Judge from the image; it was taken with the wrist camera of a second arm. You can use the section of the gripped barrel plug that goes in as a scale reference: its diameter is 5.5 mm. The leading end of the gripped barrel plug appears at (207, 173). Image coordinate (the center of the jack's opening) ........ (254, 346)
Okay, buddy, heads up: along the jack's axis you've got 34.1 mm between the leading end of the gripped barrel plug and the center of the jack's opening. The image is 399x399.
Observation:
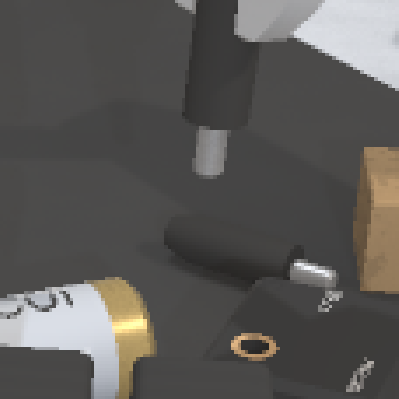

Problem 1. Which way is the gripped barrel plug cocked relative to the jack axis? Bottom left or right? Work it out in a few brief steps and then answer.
Bottom at (207, 173)
30 mm back along its center line: (230, 14)
If it were straight, that would be at (217, 17)
The difference has a component of 11.8 px right
At about 5.72 px/mm, that's 11.8 / 5.72 = 2.1 mm
Its top leans asin(2.1 / 30) = 4° that way, so its bottom points left
Answer: left
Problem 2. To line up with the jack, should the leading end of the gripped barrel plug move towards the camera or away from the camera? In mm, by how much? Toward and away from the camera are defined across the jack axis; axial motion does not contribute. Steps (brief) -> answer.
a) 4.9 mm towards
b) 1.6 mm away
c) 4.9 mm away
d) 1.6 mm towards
Bottom at (207, 173), jack at (254, 346)
Gap along the axis ≈ 34.1 mm
Pushed straight in, it lands at (197, 329)
Its miss has a component of 13.0 px away from the camera
Scale that way ≈ 2.64 px/mm
Offset = 13.0 / 2.64 = 4.9 mm
Answer: a
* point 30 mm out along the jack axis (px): (266, 208)
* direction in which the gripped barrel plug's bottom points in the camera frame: [-0.07, 0.84, 0.53]
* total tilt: 5 degrees
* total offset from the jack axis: 12.4 mm
